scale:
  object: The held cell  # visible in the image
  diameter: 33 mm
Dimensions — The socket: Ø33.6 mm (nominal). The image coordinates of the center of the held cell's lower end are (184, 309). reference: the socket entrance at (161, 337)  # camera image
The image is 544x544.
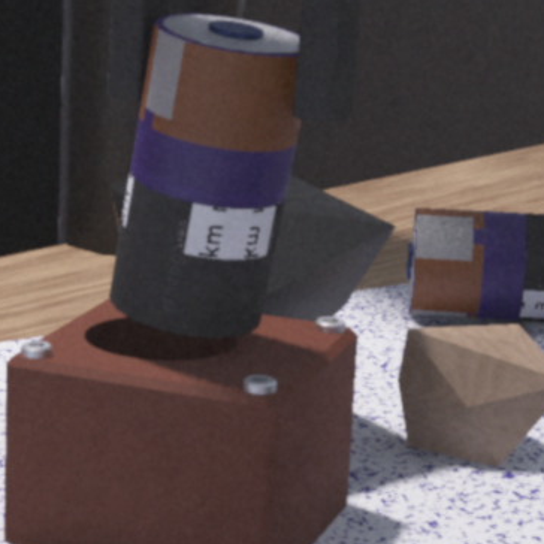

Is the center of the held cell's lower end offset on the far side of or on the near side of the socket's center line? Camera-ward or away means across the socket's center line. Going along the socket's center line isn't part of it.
near side
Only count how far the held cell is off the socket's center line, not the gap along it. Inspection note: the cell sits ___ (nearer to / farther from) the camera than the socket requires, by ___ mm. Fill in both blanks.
Nearer to, 2 mm
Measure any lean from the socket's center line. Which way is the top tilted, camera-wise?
Toward the camera.
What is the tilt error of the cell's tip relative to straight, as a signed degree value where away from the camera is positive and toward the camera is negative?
+4°
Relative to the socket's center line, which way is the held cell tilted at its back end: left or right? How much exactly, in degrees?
8° right
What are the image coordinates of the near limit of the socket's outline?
(159, 360)
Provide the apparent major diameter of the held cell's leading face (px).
153
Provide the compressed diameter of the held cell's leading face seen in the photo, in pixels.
52
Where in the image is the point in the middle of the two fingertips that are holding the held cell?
(226, 106)
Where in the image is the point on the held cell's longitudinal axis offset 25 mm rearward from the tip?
(204, 199)
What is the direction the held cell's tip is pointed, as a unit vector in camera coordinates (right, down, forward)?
[-0.13, 0.93, 0.35]
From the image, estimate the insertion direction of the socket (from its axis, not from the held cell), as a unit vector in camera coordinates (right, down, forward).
[-0.01, 0.96, 0.26]
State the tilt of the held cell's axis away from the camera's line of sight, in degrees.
70
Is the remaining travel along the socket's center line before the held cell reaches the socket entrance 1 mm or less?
no
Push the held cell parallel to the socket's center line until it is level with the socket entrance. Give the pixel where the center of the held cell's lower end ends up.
(183, 341)
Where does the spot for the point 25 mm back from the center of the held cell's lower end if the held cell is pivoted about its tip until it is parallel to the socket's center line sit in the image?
(188, 195)
